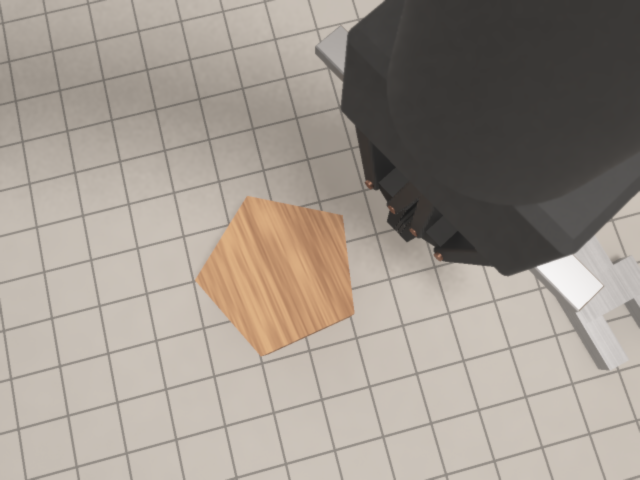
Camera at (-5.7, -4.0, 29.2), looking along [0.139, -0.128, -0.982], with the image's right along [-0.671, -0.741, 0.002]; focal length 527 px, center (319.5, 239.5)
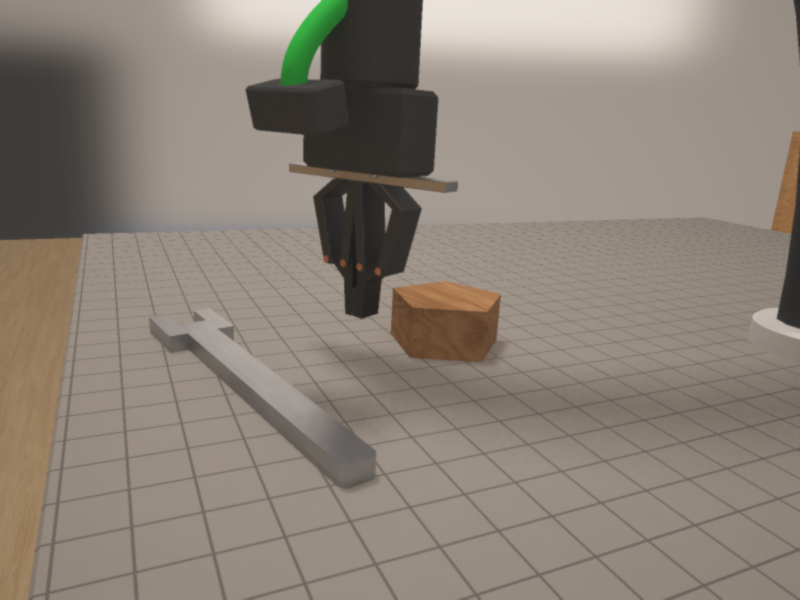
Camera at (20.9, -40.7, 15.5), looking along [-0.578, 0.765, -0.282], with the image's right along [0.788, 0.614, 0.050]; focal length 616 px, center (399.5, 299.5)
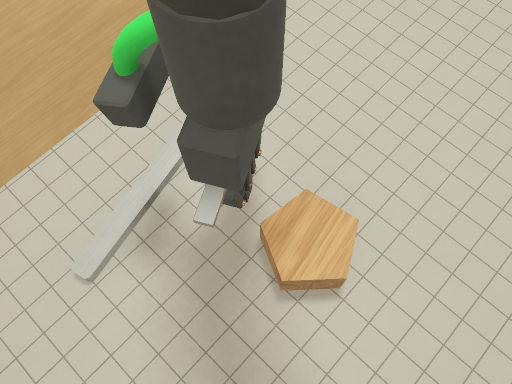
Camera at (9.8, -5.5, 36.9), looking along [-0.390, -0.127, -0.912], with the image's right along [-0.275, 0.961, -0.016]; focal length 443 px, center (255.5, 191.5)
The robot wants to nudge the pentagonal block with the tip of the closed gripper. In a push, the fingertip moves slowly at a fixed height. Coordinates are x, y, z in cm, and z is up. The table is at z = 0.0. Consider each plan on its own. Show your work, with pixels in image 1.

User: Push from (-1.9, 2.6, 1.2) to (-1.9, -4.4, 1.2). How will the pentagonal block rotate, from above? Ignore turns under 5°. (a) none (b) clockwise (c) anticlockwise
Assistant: Center of mass: (282, 275)
Path: (174, 373) to (276, 282)
The line of the push goes through the center of mass.
That leaves almost no lever to turn it.
Answer: a

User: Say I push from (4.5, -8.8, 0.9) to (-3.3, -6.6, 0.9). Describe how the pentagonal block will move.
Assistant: Center of mass: (282, 275)
Path: (260, 147) to (324, 275)
Looking along the push, its line passes 2.0 cm left of the center of mass.
Pushing on the left turns it clockwise.
Answer: It slides, and turns clockwise by about 35° (seen from above).

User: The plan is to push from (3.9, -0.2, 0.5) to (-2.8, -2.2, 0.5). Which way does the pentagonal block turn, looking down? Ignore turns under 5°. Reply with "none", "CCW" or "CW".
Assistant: Center of mass: (282, 275)
Path: (150, 257) to (257, 323)
Looking along the push, its line passes 2.8 cm right of the center of mass.
Pushing on the right turns it counterclockwise.
Answer: CCW

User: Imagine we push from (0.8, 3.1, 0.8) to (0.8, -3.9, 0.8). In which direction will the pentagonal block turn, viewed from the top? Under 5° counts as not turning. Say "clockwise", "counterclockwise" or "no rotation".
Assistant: Center of mass: (282, 275)
Path: (135, 341) to (236, 252)
Looking along the push, its line passes 2.7 cm left of the center of mass.
Pushing on the left turns it clockwise.
Answer: clockwise
